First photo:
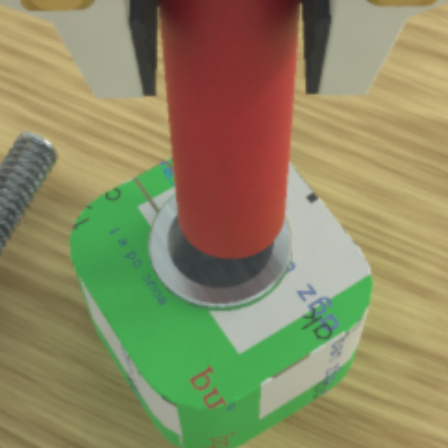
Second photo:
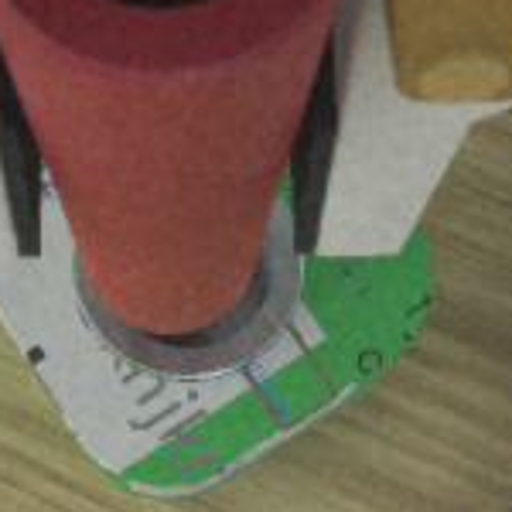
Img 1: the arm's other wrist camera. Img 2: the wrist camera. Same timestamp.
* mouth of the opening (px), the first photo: (220, 239)
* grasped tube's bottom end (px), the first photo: (231, 211)
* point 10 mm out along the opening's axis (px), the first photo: (219, 210)
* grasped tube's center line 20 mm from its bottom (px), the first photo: (230, 137)
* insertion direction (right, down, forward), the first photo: [0.00, 0.58, 0.81]
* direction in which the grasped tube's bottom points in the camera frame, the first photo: [0.00, 0.62, 0.79]
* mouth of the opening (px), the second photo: (188, 263)
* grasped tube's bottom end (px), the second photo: (169, 247)
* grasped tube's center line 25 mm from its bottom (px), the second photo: (168, 199)
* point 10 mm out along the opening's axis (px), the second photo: (189, 243)
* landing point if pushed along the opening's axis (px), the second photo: (169, 265)
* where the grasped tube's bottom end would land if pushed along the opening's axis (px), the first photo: (231, 238)
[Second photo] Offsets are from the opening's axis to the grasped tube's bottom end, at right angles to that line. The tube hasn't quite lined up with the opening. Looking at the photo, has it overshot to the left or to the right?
It has overshot to the left.
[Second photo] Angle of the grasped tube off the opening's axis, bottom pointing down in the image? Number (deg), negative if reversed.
-2
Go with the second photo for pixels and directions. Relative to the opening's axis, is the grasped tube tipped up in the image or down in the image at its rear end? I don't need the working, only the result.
down
